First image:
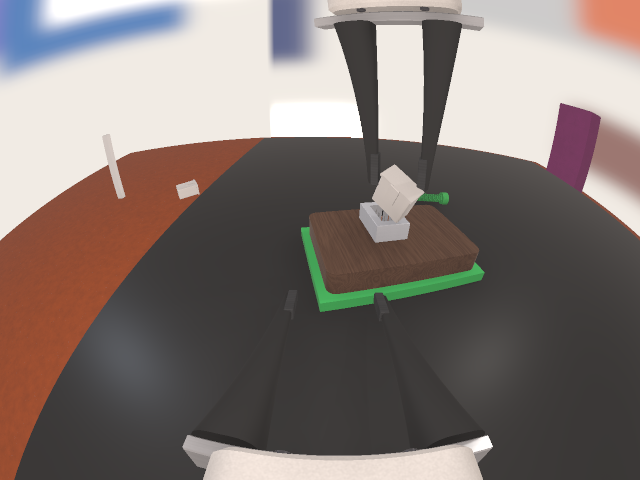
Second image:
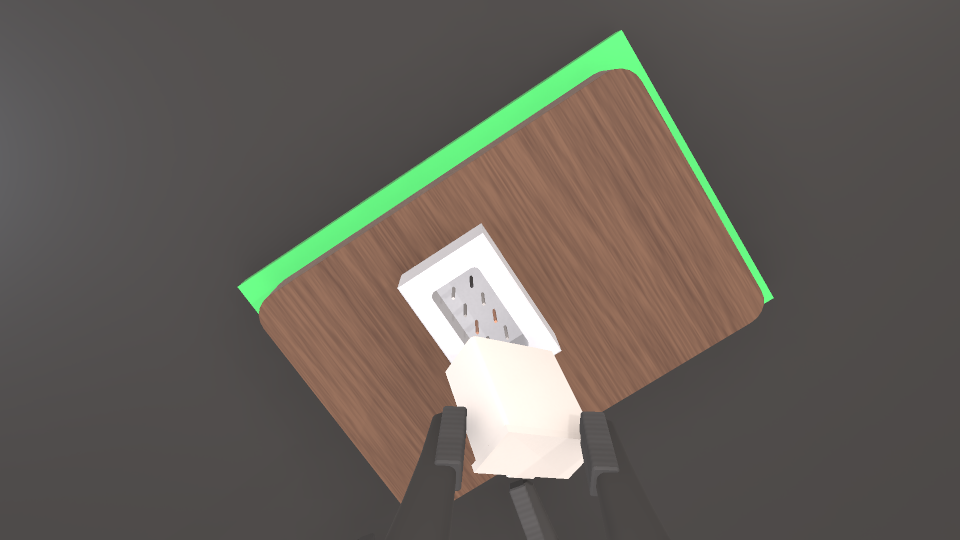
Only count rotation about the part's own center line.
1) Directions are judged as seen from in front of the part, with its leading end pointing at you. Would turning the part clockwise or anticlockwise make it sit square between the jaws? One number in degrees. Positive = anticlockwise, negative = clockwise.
-31
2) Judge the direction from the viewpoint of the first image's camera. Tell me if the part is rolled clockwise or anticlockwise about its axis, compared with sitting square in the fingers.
Clockwise
